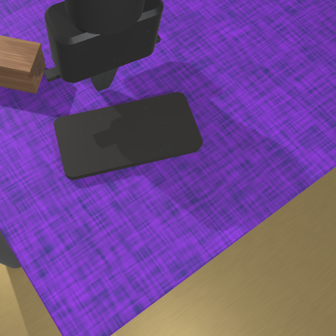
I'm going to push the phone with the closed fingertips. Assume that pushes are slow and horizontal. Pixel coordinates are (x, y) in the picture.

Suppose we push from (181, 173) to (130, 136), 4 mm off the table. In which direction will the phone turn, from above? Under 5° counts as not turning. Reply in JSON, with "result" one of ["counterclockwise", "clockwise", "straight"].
{"result": "counterclockwise"}
